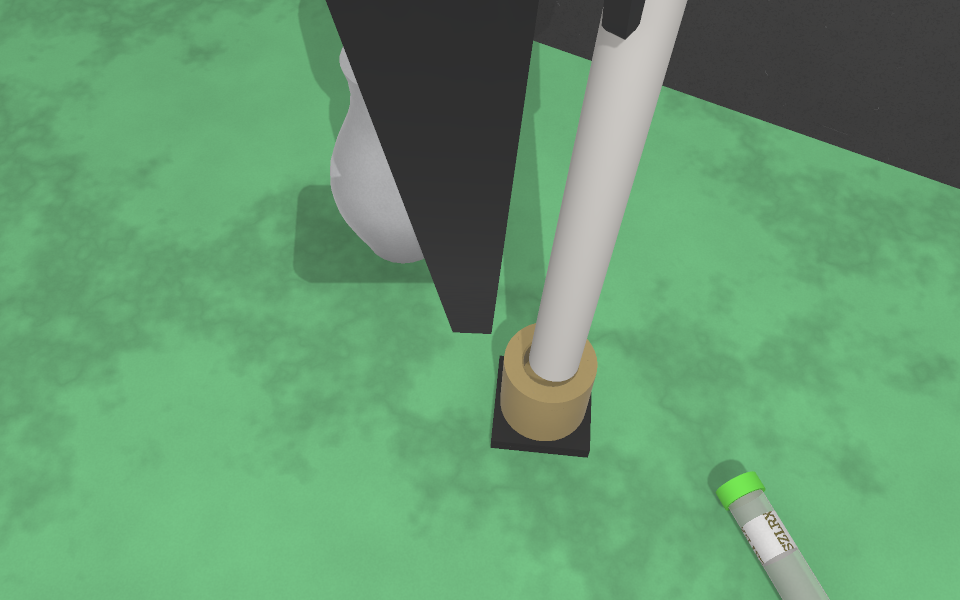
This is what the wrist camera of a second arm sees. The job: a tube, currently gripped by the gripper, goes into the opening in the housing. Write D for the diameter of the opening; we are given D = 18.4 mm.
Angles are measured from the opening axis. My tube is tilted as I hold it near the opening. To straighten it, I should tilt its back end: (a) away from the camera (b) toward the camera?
b
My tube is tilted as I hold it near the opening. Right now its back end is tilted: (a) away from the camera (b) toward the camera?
a
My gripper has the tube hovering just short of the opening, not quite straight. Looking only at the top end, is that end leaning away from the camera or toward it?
Away from the camera.
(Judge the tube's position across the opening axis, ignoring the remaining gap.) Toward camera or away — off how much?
7 mm toward the camera.
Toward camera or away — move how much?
7 mm away from the camera.
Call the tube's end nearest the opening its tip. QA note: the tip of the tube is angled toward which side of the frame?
Left
